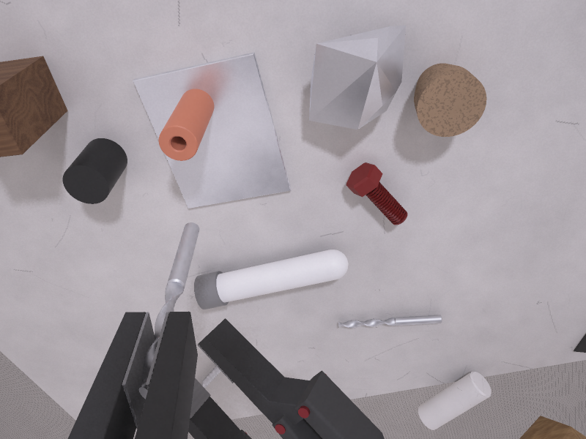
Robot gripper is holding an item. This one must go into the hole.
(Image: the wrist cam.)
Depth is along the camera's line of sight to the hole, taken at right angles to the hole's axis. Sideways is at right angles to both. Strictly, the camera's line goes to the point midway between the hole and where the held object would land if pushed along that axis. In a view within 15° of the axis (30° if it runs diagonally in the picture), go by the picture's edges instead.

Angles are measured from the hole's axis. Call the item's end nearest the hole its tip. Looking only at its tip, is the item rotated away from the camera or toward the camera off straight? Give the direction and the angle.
Away from the camera, 1.6°
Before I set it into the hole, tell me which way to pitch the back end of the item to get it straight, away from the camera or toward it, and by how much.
Away from the camera by 1.6°
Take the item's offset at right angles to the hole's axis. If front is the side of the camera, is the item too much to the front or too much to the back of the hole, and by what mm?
Too much to the back, 5.9 mm.
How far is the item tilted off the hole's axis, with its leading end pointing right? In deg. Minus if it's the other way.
-1.7
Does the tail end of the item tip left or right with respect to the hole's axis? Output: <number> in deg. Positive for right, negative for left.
+1.7
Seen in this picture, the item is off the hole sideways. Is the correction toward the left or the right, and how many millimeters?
Toward the left, 16.3 mm
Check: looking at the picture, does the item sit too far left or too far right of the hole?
Too far right
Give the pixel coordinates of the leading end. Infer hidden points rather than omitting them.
[192, 227]
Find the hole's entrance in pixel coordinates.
[178, 144]
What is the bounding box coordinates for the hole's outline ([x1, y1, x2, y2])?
[170, 136, 186, 151]
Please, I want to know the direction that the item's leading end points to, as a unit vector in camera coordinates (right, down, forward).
[-0.01, -0.58, 0.81]
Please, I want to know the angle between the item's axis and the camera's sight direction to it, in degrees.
38.0 degrees
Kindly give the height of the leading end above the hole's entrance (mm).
38.8 mm
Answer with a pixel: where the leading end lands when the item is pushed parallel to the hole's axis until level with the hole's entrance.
[211, 171]
